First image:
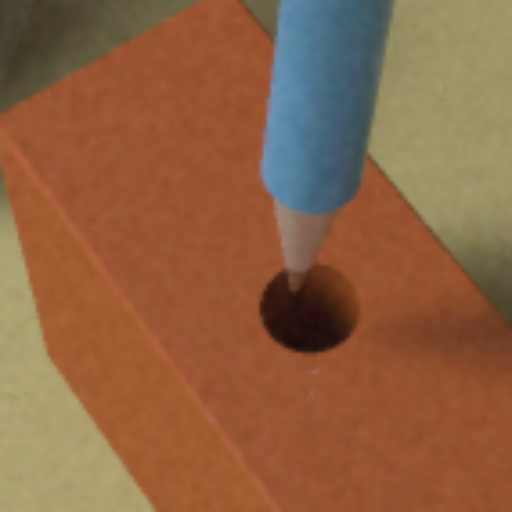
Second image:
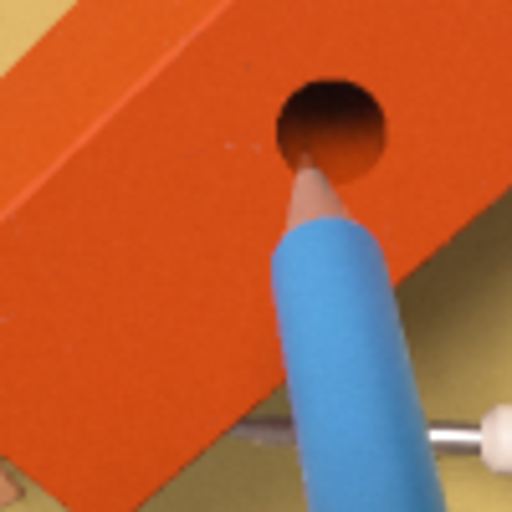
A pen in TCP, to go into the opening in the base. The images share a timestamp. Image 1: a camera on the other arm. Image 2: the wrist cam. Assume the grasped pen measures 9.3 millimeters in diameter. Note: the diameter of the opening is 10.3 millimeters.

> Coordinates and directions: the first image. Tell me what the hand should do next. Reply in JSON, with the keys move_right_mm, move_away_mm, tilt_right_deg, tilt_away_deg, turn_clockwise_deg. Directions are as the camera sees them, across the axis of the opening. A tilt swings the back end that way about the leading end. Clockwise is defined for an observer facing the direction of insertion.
{"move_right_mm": 1.5, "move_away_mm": 2.3, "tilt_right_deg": -5, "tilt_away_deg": -4, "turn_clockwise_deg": 0}
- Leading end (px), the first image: (294, 287)
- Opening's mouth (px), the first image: (310, 307)
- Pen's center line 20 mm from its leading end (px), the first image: (312, 171)
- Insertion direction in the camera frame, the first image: [0.01, 0.55, 0.84]
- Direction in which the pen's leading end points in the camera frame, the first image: [-0.09, 0.60, 0.79]
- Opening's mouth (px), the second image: (331, 132)
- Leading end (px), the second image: (305, 157)
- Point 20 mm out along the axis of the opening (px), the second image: (337, 218)
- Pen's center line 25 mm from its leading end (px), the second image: (334, 300)
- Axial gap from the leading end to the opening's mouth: 9.0 mm
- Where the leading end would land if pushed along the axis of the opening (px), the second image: (304, 121)
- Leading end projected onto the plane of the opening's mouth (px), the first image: (296, 328)
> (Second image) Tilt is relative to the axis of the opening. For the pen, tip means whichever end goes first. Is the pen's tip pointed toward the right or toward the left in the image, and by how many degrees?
Toward the left, 4°
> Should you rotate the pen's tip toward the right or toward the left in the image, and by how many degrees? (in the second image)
Toward the right, 4°
